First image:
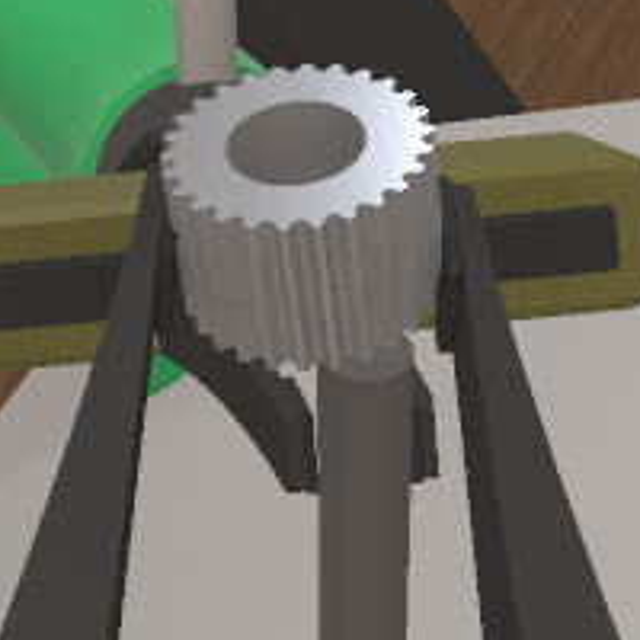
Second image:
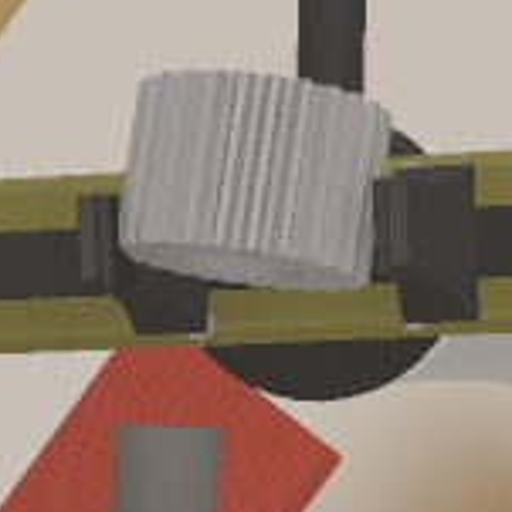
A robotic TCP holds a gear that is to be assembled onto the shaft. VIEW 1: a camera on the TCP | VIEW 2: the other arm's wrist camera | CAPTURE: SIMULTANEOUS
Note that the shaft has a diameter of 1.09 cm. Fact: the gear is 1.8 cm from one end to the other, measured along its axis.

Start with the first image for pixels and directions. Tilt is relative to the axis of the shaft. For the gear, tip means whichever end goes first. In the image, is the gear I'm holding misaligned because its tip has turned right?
Yes
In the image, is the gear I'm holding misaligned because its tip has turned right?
Yes
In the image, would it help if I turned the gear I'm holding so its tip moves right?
No
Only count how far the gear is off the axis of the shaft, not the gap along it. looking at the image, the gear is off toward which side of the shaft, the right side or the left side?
the left side
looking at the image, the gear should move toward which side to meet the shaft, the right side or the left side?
the right side
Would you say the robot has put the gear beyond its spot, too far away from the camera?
No
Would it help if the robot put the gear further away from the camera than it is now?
Yes
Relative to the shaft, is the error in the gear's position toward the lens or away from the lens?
Toward the lens
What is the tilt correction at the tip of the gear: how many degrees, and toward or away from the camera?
5° toward the camera
